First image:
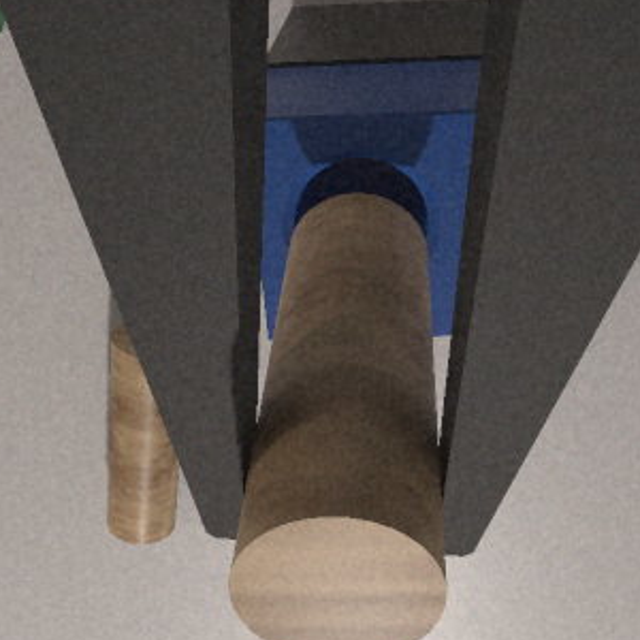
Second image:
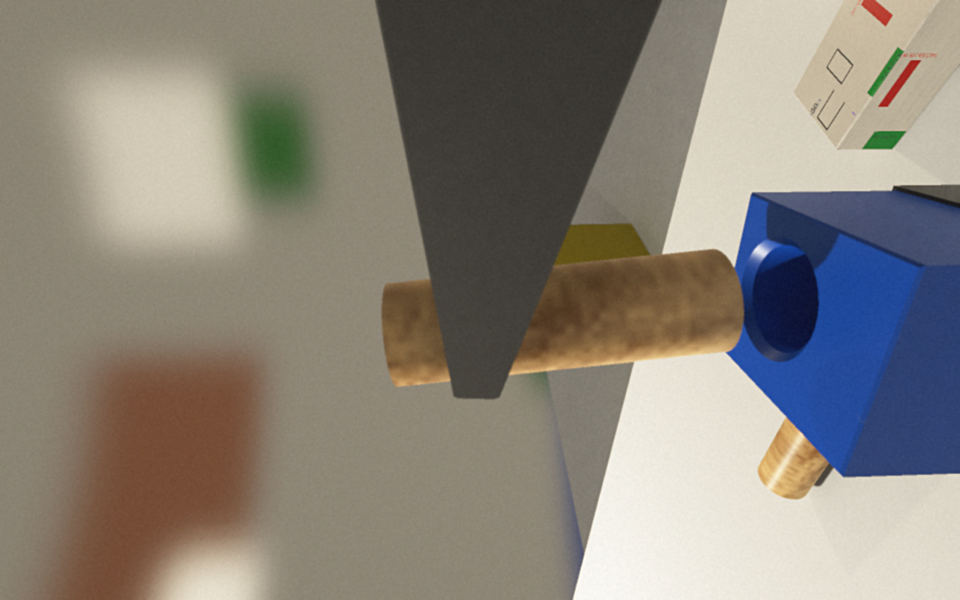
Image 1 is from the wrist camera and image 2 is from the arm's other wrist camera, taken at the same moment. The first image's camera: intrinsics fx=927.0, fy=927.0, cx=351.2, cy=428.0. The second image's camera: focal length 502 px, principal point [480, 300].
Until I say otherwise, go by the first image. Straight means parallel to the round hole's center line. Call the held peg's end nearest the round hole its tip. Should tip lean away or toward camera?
away
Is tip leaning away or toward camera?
toward
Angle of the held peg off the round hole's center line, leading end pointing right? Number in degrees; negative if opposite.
-1
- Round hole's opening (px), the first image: [360, 228]
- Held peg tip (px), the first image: [358, 258]
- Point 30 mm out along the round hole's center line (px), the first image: [354, 300]
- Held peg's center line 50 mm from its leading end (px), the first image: [346, 447]
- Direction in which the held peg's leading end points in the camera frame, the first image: [0.04, -0.63, 0.77]
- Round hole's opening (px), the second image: [774, 299]
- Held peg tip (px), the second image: [716, 300]
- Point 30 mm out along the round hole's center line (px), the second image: [646, 301]
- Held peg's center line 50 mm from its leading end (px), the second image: [499, 323]
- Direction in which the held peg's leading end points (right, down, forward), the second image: [0.99, -0.11, -0.01]
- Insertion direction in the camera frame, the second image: [1.00, -0.02, 0.03]
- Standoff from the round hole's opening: 13.7 mm
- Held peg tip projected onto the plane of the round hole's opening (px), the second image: [774, 299]
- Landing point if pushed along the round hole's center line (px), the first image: [360, 227]
